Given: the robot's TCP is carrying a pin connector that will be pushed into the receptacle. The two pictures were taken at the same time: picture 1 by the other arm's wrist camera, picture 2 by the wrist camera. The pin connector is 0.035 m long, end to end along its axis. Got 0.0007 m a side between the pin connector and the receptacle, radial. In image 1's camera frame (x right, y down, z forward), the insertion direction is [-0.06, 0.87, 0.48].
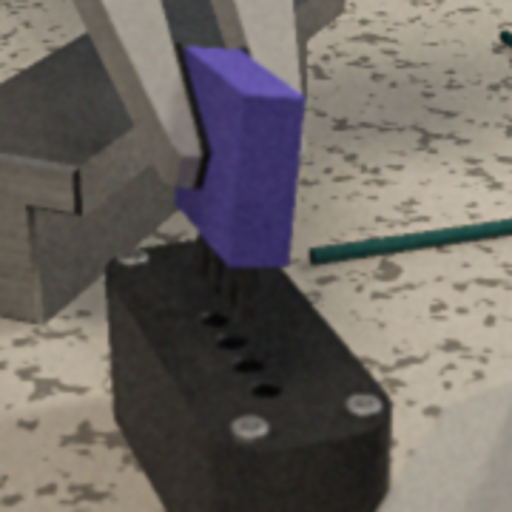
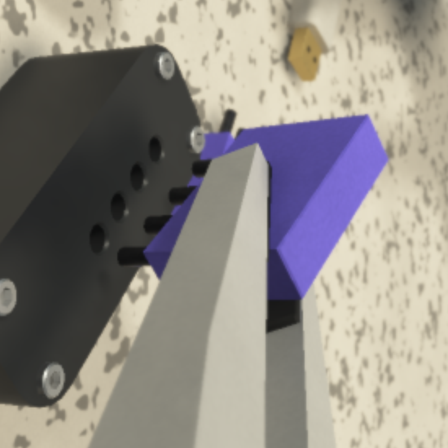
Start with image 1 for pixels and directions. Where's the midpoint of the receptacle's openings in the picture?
[239, 352]

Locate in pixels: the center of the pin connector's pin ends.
[223, 297]

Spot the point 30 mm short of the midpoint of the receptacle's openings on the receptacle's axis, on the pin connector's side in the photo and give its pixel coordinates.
[236, 173]

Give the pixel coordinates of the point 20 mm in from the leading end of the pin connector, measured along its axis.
[234, 171]

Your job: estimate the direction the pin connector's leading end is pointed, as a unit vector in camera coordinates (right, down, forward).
[-0.14, 0.94, 0.32]

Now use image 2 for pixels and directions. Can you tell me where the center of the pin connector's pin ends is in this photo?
[162, 210]

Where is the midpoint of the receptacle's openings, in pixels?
[129, 192]

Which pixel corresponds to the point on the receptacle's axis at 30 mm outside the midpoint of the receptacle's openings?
[284, 188]

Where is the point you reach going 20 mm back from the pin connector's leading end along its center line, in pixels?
[256, 205]

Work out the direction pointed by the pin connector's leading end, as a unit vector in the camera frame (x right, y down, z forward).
[-0.77, 0.13, 0.62]

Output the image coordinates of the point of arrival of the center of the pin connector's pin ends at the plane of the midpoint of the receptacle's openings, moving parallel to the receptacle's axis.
[123, 211]

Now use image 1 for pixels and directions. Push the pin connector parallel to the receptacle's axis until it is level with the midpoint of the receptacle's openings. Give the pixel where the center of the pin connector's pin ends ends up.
[224, 343]

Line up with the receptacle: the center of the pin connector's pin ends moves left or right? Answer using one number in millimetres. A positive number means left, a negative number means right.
-2.3

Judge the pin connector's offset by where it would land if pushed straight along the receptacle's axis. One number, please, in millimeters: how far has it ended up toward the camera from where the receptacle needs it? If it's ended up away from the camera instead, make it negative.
-3.2 mm

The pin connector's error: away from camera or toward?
Away from the camera.

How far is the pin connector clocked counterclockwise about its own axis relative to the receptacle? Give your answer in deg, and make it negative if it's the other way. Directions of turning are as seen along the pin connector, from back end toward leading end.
-3.8

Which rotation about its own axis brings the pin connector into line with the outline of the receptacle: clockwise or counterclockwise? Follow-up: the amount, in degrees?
3.8° counterclockwise

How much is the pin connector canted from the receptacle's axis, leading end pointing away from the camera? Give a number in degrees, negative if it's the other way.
-9.1
